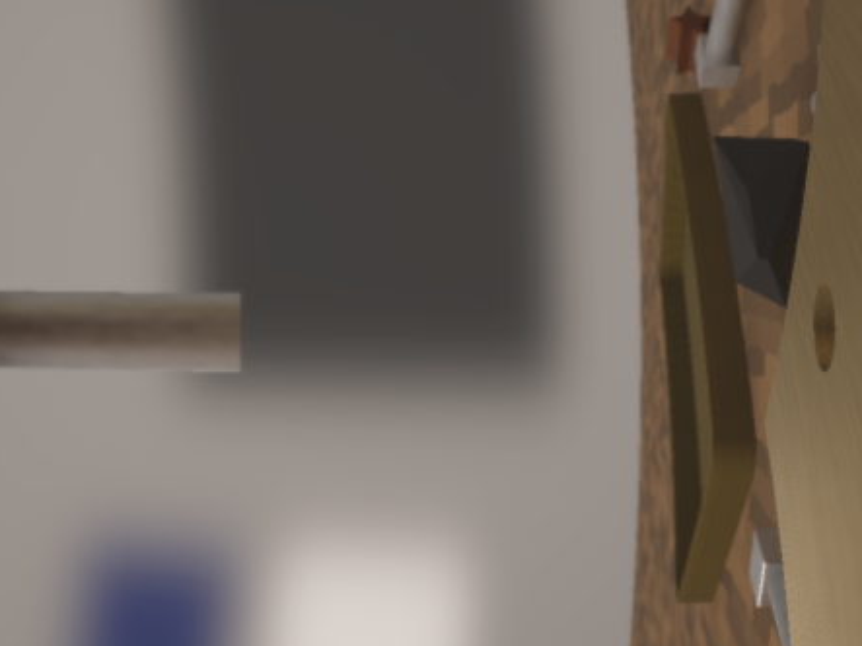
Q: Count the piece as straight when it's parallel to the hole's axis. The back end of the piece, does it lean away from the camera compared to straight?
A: No

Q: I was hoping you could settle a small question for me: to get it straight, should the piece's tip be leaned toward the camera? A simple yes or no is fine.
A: Yes

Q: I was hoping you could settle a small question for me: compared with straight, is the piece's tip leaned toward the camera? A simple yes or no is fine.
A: No

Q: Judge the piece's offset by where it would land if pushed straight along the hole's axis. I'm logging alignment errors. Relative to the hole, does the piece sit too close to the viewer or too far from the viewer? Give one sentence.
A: It sits too far from the viewer.
